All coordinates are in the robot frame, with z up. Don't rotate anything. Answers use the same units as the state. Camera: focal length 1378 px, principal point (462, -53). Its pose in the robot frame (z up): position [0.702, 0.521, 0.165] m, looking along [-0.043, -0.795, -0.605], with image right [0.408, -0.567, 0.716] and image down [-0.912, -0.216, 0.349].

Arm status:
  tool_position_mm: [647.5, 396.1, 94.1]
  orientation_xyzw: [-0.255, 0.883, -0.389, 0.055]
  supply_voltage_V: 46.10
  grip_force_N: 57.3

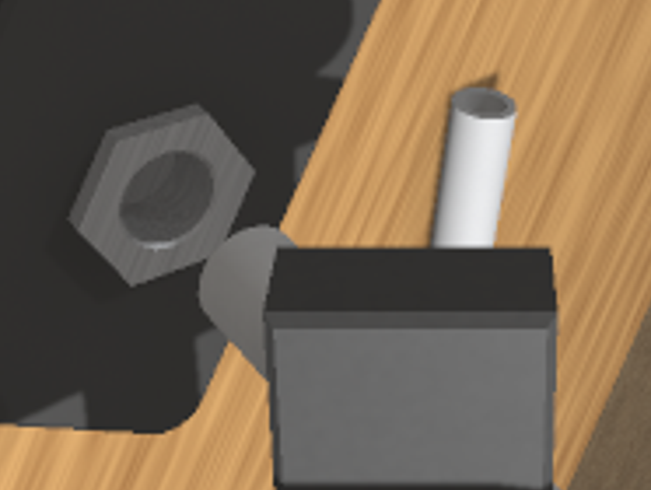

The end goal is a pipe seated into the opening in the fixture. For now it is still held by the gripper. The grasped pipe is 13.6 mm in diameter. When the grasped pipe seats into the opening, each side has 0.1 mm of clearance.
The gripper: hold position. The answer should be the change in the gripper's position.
[0.0, 0.0, 0.0]
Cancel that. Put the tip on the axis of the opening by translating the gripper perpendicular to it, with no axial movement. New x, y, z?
[646.3, 394.7, 94.4]
